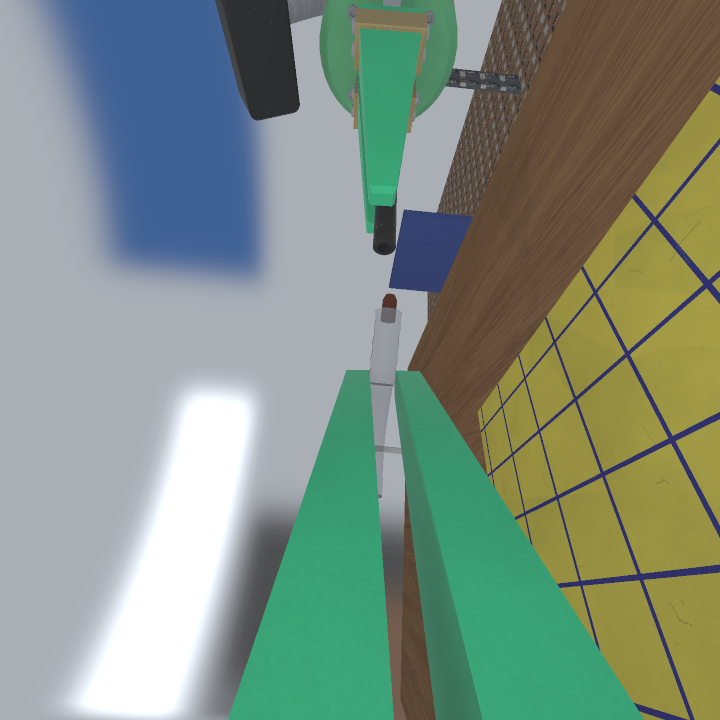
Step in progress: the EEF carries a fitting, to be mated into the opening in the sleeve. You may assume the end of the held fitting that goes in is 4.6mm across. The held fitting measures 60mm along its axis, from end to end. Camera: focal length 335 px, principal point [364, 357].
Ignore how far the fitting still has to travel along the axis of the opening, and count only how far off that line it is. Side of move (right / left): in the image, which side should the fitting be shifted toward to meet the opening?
Left
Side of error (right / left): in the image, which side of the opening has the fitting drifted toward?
Right
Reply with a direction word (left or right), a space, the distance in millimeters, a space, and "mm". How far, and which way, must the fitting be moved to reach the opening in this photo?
left 2.6 mm
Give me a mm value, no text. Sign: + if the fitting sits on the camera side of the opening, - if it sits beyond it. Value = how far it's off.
4.2
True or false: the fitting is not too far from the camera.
True
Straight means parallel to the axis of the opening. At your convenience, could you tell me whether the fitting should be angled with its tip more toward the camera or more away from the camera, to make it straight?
Away
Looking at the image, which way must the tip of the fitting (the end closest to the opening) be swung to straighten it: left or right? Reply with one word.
left
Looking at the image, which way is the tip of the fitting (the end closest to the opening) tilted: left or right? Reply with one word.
right
